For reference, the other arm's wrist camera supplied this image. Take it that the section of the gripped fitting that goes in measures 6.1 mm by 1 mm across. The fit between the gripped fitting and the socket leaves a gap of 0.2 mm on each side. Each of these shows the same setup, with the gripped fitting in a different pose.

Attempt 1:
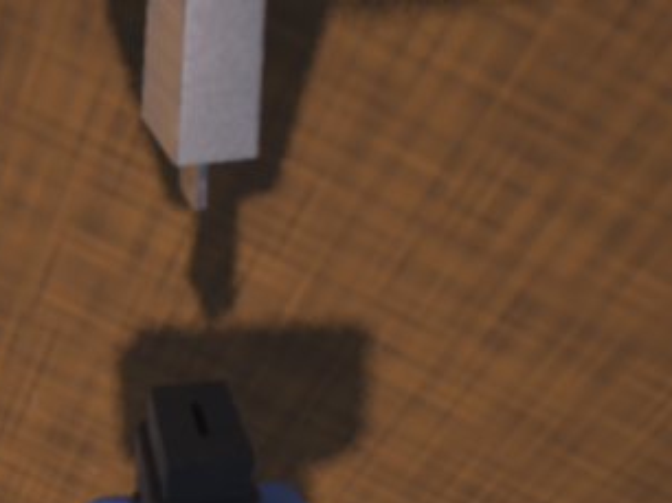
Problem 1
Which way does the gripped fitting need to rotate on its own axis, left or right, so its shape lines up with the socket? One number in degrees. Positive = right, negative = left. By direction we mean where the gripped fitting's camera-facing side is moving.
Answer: -3.3
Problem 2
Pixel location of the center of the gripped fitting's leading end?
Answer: (192, 197)

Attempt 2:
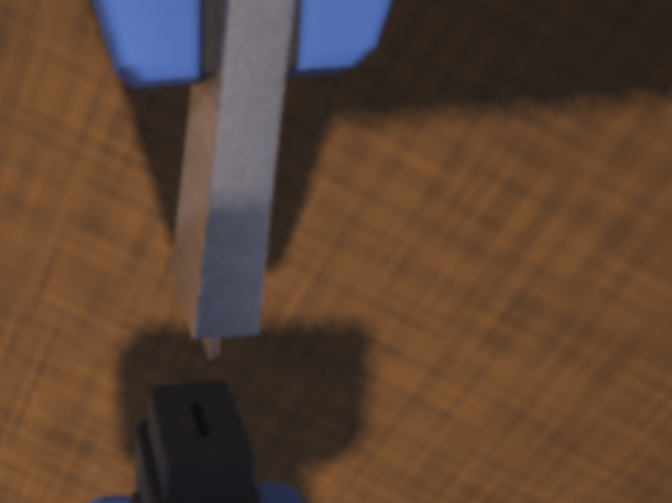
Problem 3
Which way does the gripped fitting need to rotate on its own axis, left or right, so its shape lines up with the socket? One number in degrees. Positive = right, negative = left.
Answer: 0.0
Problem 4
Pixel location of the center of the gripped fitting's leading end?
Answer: (207, 344)

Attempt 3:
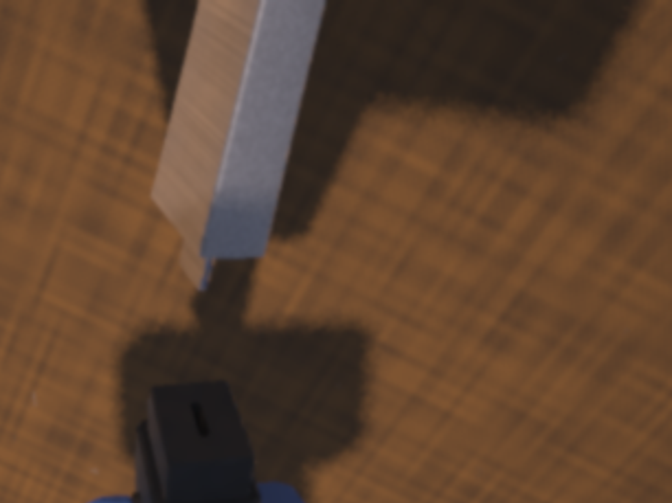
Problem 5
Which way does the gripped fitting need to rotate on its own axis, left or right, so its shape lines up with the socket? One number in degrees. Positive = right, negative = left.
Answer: -10.2
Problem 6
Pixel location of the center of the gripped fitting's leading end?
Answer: (192, 276)

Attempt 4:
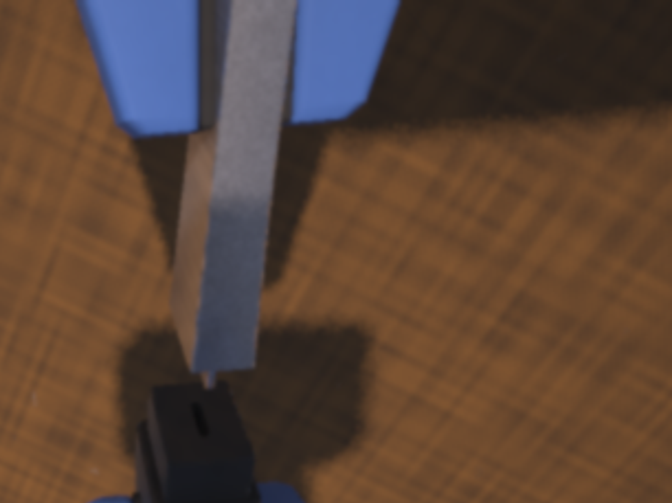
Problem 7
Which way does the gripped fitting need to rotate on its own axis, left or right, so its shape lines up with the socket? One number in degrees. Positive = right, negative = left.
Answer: 0.0
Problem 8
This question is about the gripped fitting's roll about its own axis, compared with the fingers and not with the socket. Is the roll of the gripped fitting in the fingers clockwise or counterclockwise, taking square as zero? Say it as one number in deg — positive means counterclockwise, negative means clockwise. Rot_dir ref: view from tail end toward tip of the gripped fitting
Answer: -1.1
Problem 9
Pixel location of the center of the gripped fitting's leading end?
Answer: (204, 373)

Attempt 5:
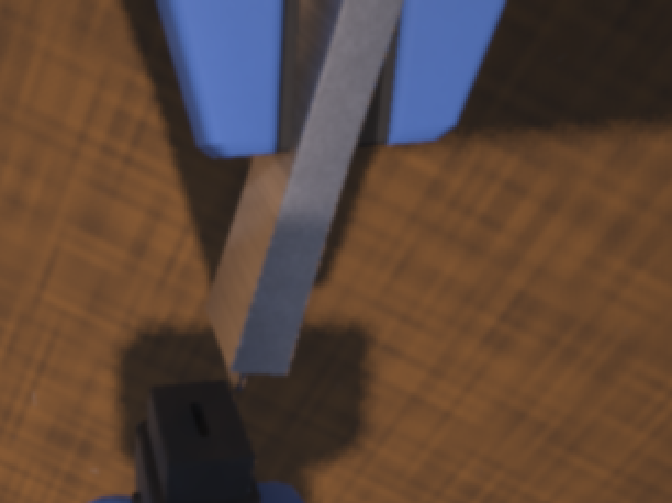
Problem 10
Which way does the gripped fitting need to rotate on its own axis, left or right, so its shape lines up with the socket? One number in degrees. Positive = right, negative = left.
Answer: -0.1
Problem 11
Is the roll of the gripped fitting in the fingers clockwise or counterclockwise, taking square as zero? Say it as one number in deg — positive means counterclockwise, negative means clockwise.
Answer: 0.0
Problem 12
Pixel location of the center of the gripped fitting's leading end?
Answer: (233, 376)

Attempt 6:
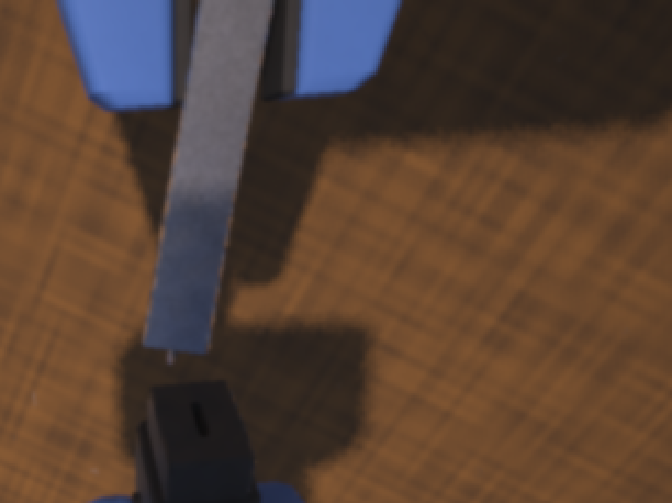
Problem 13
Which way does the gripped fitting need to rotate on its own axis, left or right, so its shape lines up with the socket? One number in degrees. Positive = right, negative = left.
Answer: 13.4
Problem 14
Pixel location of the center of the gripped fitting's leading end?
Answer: (172, 346)

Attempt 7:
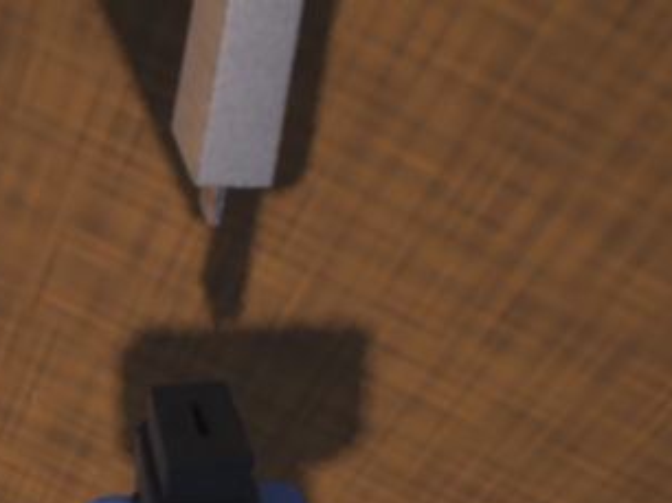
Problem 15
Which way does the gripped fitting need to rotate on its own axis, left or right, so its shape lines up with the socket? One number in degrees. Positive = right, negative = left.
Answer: 1.4
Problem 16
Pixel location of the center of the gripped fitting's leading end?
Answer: (208, 212)
